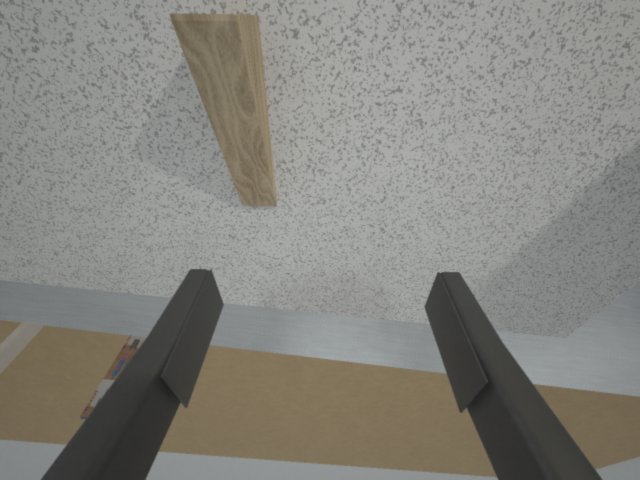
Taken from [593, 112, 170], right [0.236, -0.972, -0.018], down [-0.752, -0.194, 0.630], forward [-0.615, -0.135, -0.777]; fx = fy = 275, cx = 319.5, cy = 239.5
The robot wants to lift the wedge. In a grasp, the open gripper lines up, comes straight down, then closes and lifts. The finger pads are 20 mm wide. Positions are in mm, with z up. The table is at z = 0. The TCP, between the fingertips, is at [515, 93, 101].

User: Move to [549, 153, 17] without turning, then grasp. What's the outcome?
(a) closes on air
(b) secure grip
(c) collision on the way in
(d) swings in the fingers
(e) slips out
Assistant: b

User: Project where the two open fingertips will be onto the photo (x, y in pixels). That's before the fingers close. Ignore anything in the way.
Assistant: [148, 100] and [304, 100]
